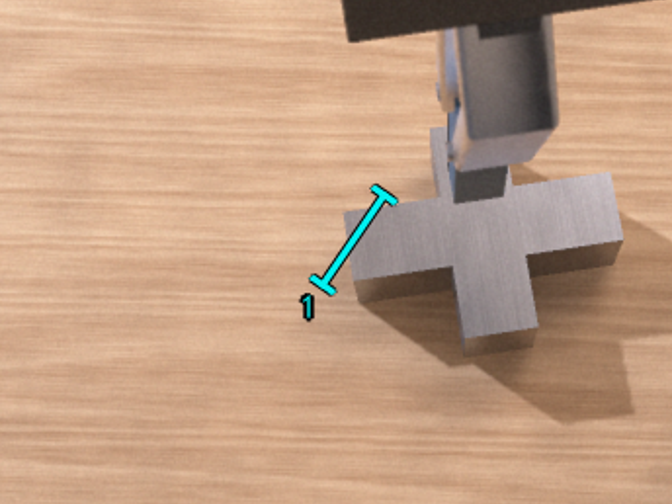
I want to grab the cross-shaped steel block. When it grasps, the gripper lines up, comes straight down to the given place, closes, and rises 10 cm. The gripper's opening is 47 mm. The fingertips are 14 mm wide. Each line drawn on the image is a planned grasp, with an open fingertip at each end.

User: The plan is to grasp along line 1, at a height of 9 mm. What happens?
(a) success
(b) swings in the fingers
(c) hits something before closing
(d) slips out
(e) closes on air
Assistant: d
